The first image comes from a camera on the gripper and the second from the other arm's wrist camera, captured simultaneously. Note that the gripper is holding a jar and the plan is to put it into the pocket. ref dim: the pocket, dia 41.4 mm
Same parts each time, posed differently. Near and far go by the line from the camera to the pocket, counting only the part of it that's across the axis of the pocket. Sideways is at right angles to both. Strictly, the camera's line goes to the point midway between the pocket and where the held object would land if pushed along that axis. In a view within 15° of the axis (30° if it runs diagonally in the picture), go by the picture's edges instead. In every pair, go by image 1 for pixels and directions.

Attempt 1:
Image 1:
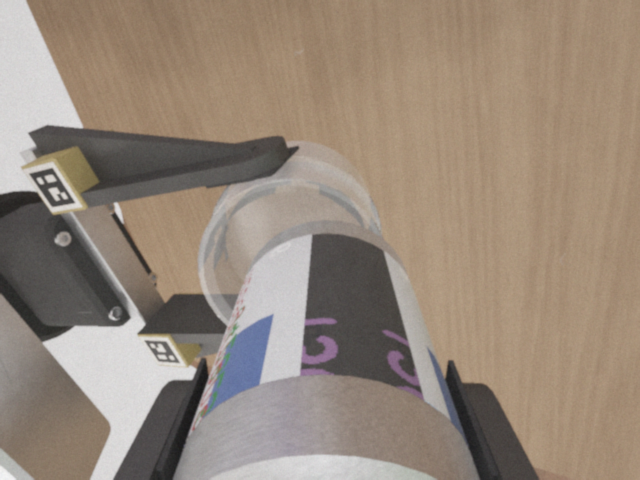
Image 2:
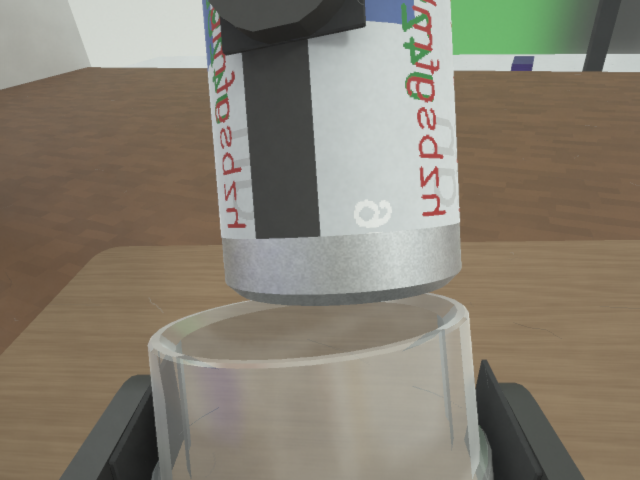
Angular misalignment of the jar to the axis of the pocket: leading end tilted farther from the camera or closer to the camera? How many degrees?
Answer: closer, 2°
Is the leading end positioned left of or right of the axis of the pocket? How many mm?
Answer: right, 8.4 mm
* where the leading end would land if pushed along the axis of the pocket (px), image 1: (326, 284)
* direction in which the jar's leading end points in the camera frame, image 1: [0.02, -0.41, 0.91]
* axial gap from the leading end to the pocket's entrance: 3.9 mm

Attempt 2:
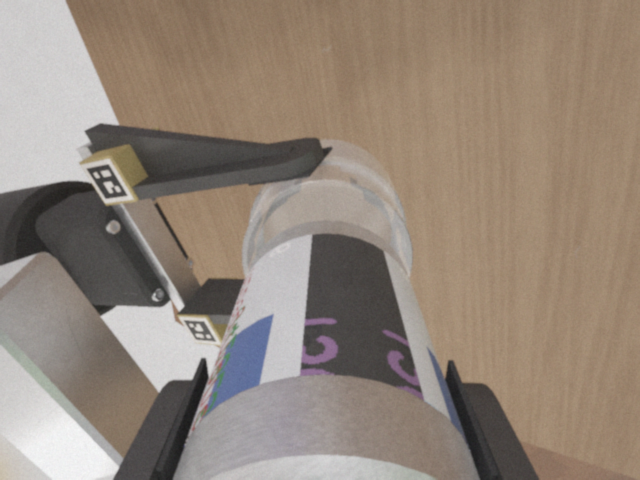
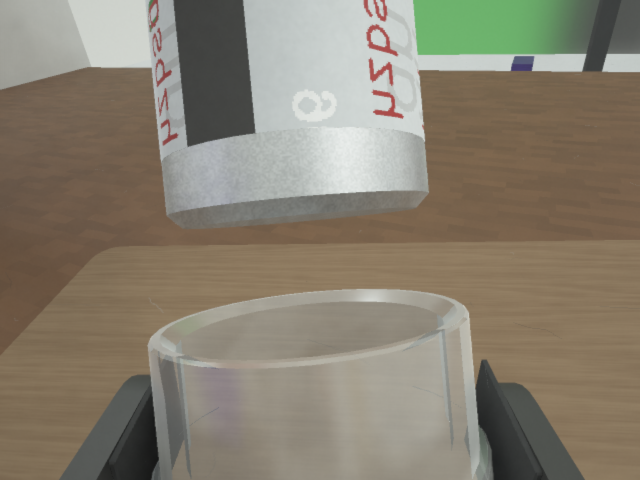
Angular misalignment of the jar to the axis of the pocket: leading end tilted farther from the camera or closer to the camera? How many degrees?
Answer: 0°
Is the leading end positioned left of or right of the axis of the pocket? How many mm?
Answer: 0.0 mm
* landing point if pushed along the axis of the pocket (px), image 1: (327, 262)
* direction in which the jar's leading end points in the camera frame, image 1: [0.02, -0.41, 0.91]
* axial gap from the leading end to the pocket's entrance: 15.4 mm

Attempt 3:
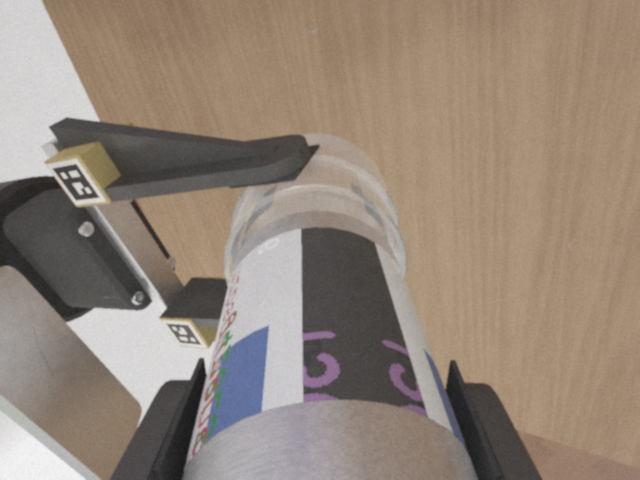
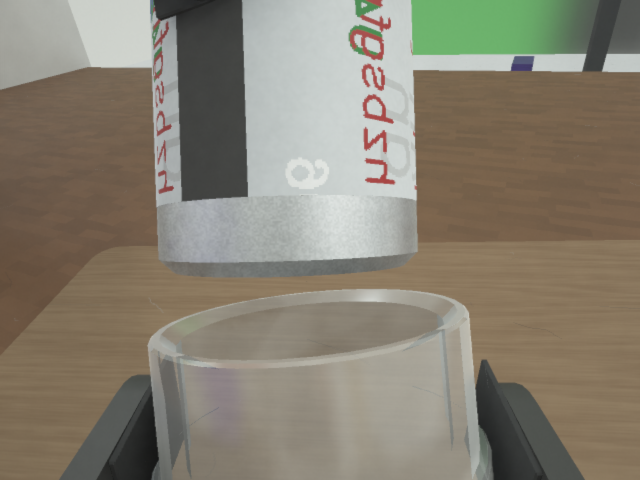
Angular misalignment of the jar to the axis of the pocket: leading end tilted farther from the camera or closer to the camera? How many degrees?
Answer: closer, 3°
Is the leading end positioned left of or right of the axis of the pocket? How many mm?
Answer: right, 0.1 mm
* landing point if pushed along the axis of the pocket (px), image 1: (315, 263)
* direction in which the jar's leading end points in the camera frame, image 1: [-0.05, -0.50, 0.86]
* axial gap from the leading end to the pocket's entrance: 8.0 mm

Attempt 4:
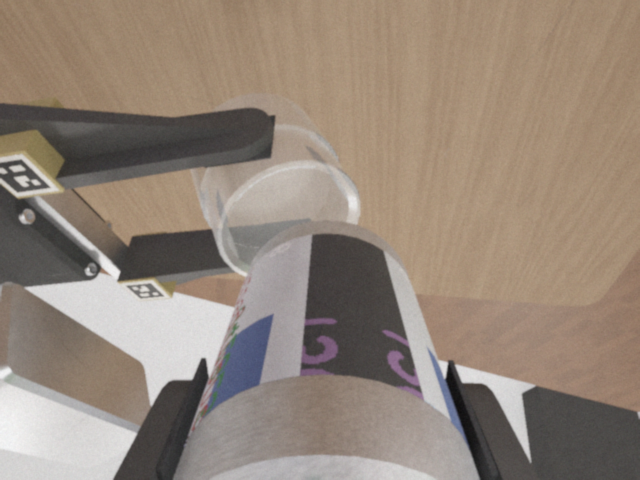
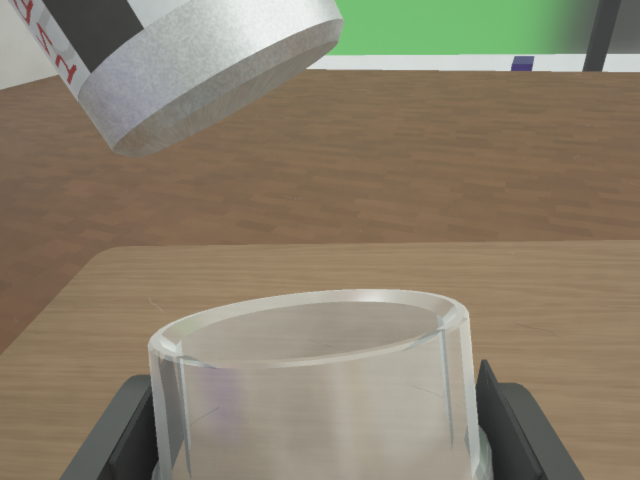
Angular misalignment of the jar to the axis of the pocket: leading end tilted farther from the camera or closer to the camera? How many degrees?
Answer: farther, 25°
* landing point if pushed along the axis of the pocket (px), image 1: (284, 209)
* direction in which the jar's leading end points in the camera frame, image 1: [0.02, -0.41, 0.91]
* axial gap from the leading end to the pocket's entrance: 34.9 mm

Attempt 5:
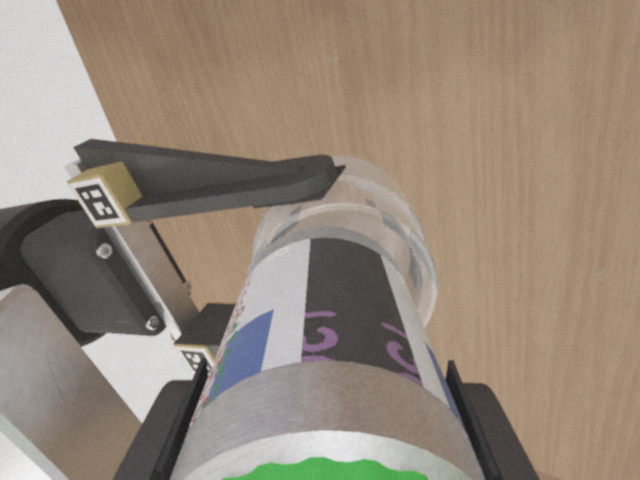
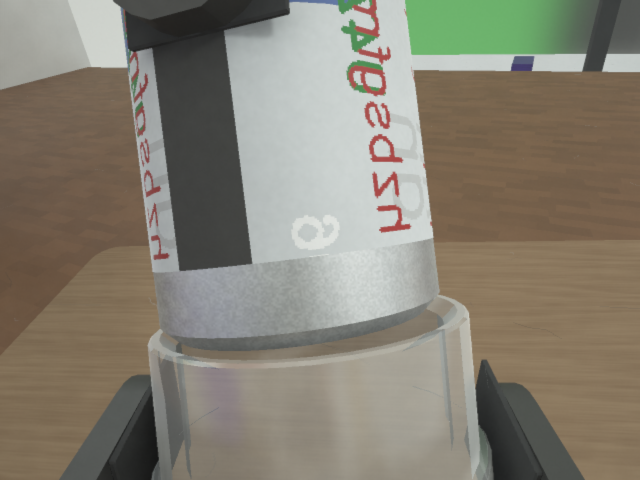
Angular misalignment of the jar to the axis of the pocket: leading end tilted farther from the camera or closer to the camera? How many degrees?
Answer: farther, 2°
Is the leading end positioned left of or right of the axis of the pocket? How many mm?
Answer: left, 4.3 mm
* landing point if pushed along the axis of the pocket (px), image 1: (324, 297)
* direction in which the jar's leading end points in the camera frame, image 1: [0.00, -0.36, 0.93]
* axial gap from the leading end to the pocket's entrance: 0.8 mm

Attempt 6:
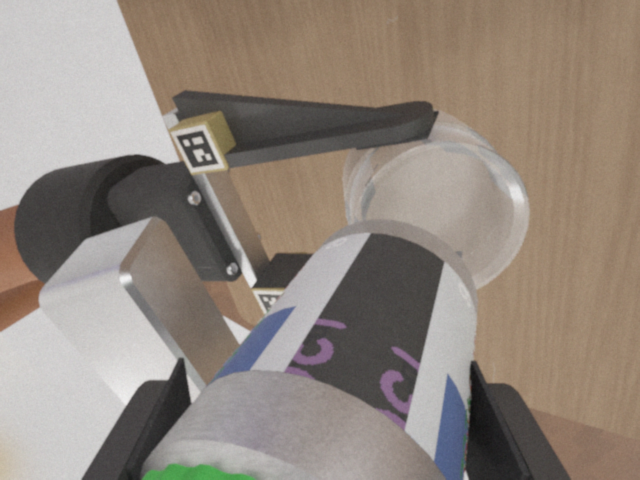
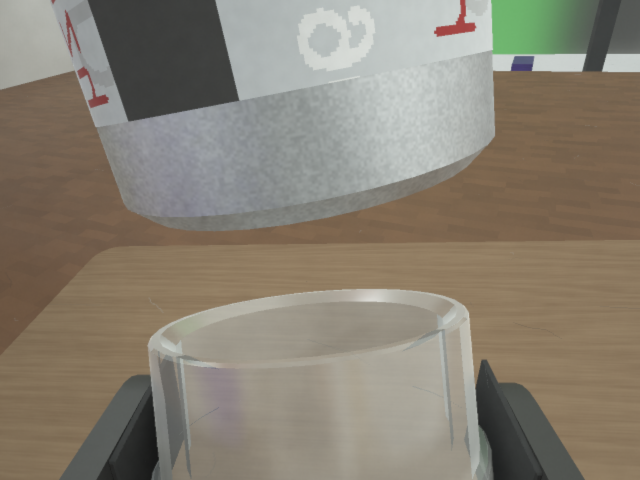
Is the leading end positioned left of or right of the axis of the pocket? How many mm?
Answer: left, 18.0 mm
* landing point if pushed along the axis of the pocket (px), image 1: (380, 253)
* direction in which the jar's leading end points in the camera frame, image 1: [0.36, -0.42, 0.83]
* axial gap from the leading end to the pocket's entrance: 20.2 mm
